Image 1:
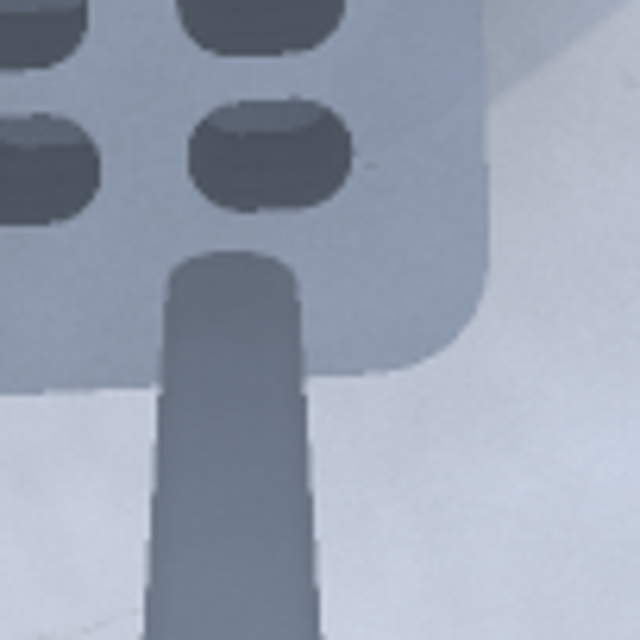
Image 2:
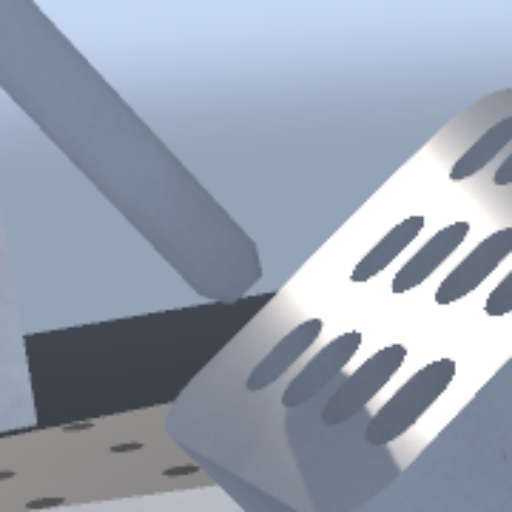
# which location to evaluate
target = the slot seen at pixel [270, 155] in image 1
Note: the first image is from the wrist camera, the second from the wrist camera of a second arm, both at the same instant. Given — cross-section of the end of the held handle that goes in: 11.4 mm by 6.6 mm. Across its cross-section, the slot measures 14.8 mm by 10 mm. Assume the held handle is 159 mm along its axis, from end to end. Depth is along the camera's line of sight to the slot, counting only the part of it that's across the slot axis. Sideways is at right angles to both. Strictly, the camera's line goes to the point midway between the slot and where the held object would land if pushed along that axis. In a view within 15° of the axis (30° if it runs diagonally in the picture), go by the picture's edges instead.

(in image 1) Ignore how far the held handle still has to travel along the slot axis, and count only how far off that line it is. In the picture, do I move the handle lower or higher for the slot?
Move it higher in the picture.
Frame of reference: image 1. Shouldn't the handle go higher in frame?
Yes
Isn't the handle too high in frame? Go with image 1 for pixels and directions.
No
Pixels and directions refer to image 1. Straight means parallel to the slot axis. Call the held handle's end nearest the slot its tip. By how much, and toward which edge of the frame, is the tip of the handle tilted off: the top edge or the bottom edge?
7.6° toward the top edge
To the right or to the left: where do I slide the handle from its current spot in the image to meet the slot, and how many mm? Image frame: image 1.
To the right, 3 mm
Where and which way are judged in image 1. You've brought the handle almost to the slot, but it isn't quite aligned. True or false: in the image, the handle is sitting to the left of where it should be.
True
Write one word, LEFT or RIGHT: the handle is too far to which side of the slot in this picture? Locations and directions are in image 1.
LEFT
